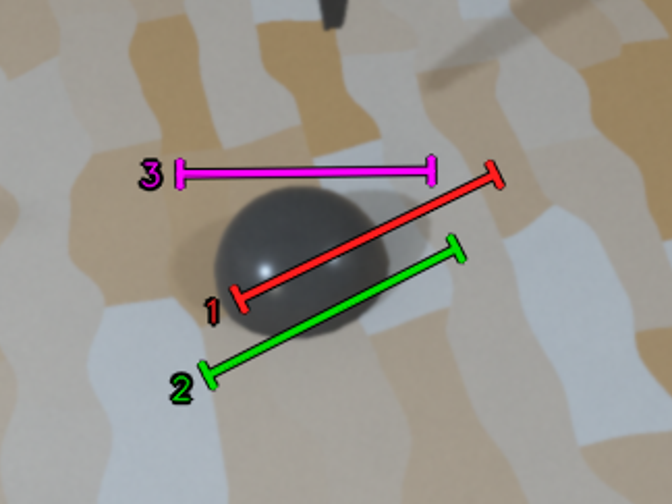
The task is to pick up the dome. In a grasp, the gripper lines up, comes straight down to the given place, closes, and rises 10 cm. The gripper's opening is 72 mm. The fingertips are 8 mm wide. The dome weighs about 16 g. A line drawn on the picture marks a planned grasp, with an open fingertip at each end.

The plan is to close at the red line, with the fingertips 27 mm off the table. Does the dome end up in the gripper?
No.
